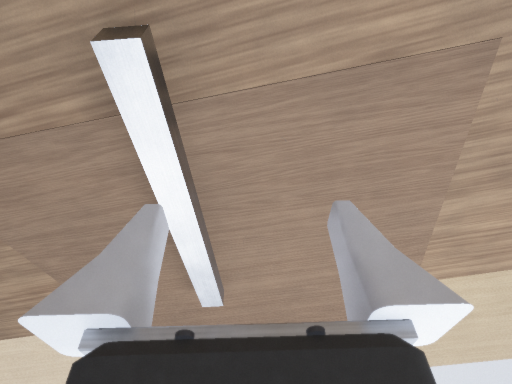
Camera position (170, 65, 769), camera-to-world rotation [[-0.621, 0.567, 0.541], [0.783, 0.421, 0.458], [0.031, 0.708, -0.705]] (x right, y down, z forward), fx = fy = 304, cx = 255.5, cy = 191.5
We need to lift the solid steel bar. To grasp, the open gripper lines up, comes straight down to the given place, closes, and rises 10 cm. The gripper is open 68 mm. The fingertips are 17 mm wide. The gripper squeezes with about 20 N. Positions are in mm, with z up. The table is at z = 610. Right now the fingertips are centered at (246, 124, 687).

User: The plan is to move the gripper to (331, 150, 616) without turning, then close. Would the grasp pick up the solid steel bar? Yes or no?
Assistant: Yes

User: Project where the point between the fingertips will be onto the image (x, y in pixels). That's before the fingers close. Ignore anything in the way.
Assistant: (206, 215)

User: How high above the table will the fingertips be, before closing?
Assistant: 6 mm
